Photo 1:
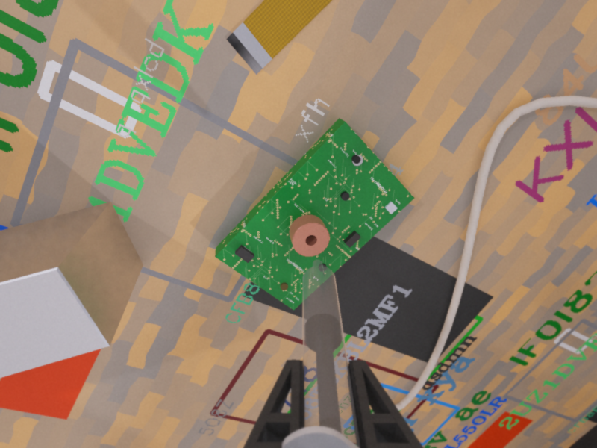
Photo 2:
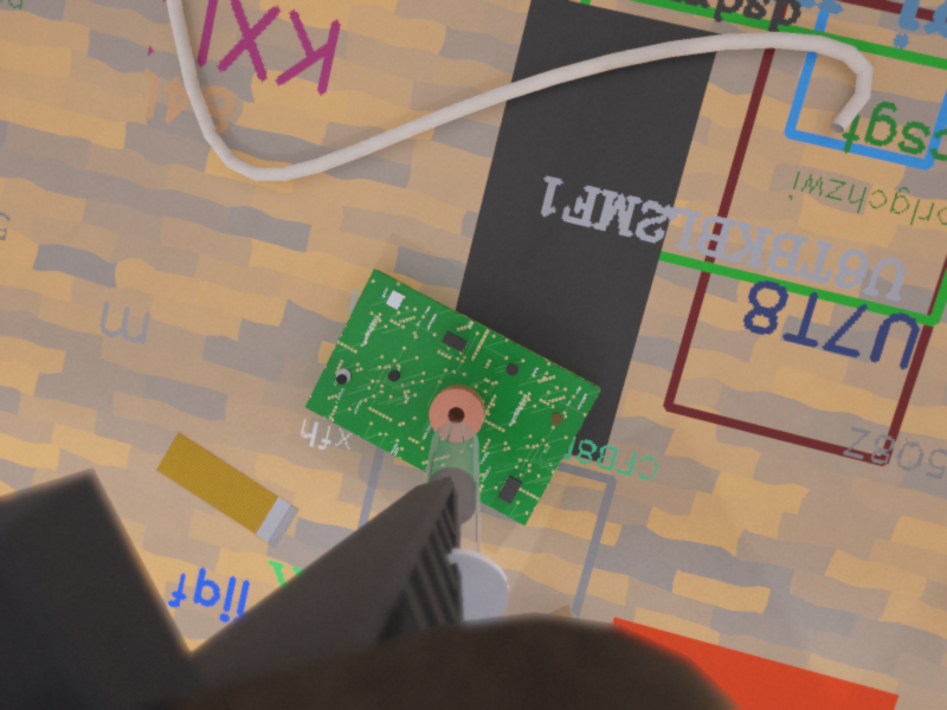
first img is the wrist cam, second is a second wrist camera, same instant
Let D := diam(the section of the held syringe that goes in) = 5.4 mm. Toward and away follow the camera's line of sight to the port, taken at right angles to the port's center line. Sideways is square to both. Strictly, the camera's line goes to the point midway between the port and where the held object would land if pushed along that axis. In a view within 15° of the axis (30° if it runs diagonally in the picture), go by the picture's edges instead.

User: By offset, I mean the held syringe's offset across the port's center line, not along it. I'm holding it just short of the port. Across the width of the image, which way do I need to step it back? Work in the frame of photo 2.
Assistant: To the left.
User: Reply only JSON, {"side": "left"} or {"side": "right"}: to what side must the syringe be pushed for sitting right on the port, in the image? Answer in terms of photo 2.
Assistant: {"side": "left"}
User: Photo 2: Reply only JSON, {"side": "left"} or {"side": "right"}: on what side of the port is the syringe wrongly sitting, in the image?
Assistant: {"side": "right"}
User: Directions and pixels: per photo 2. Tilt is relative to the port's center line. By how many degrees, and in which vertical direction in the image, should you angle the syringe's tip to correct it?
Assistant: 10° down
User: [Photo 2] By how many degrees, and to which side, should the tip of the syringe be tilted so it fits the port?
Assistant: 4° to the right
